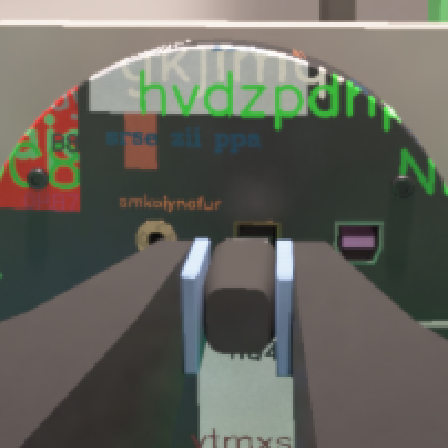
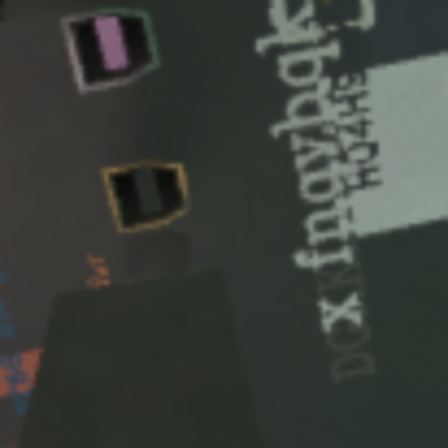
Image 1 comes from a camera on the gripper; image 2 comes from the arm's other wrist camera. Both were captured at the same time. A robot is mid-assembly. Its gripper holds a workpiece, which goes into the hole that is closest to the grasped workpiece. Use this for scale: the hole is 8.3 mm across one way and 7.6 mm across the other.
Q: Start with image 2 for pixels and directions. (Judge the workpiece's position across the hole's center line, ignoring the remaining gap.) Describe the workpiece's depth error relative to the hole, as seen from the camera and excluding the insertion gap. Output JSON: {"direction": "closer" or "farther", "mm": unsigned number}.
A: {"direction": "farther", "mm": 1.4}
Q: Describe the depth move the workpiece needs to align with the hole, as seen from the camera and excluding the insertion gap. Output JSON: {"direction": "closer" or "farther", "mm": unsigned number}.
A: {"direction": "closer", "mm": 1.4}
